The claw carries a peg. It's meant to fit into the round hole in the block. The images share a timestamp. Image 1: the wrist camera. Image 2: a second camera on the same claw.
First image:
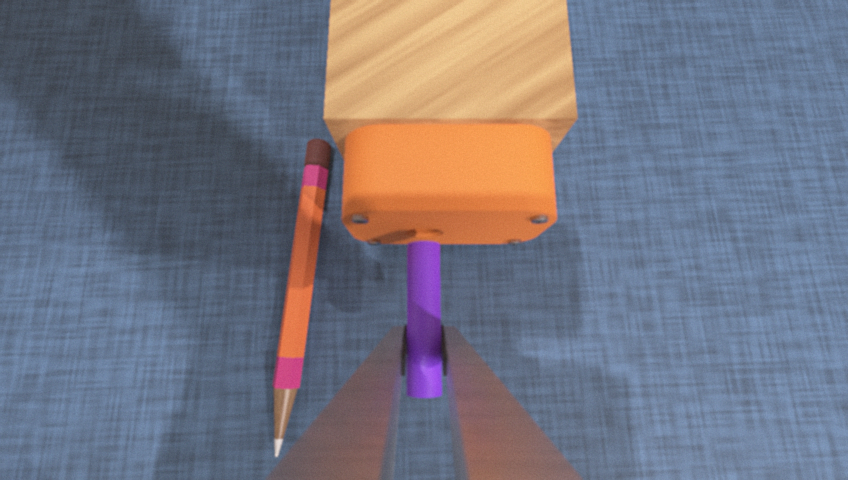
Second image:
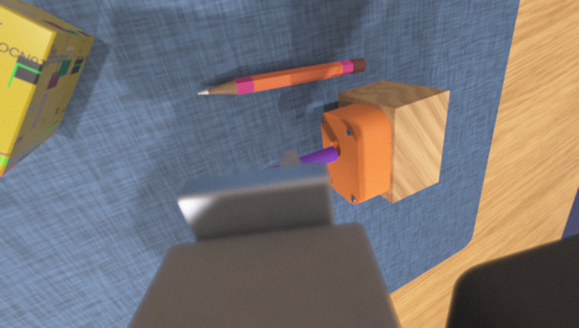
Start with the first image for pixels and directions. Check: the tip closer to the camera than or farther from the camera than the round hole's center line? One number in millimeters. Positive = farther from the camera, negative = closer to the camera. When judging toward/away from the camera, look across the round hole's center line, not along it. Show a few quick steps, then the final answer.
The first image: tip at (423, 244), round hole at (424, 233)
The second image: tip at (333, 153), round hole at (335, 148)
Let g be the gap along the axis, d the offset away from the first image's camera, and s the offset to the right in the first image
s ≈ -0.2 mm
In the first image it looks 3.1 mm out along the axis: 0.97 g + 0.23 d = 3.1
In the second image it looks 2.4 mm across the axis (down is positive): -0.49 d + 0.87 s = 2.4
Solving: g = 4.4 mm, d = -5.3 mm
Final answer: -5.3
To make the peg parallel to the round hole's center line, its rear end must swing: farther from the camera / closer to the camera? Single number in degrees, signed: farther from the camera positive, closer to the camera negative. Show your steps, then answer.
If it were straight, the peg would be seen about 78° from end-on
It's seen about 78° from end-on
Its rear end leans 78 - 78 = 0°
Final answer: 0
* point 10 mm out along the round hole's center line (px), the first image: (424, 267)
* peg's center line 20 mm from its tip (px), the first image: (423, 319)
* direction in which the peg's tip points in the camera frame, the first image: [-0.01, -0.98, 0.22]
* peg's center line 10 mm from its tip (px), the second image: (318, 158)
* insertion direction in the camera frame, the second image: [0.90, -0.33, 0.29]
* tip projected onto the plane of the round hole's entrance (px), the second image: (340, 150)
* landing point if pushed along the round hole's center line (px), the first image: (423, 228)
